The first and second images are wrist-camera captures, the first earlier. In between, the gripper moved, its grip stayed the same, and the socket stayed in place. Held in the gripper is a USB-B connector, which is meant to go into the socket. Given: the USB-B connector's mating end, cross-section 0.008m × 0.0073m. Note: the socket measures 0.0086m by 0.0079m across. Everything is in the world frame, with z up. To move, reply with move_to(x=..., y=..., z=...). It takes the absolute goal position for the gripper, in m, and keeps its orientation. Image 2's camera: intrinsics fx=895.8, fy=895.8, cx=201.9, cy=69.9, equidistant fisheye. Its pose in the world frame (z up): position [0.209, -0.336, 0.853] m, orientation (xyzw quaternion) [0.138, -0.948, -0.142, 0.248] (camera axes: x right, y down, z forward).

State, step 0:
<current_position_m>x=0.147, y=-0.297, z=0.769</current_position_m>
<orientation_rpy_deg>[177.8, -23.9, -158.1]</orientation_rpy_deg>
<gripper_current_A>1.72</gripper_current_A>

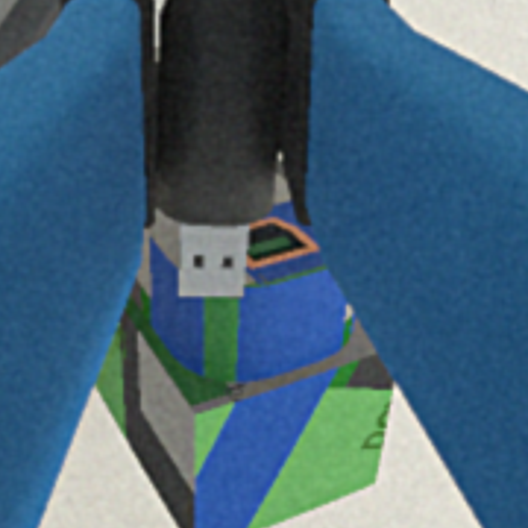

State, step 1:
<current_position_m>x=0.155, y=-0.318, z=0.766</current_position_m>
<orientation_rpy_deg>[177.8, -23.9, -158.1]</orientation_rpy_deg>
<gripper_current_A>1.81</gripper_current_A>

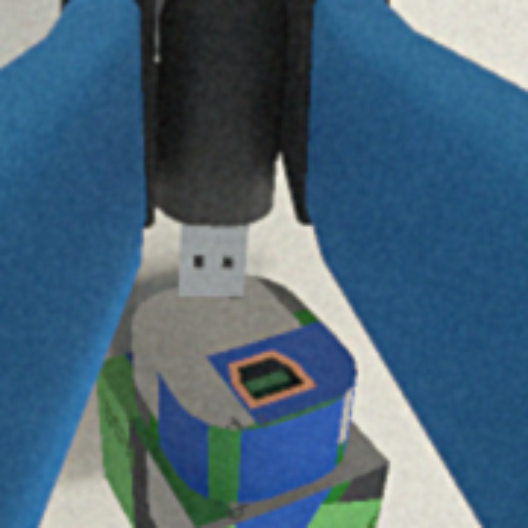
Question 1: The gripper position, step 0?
x=0.147, y=-0.297, z=0.769
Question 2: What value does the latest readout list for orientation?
[177.8, -23.9, -158.1]
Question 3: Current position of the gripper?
x=0.155, y=-0.318, z=0.766
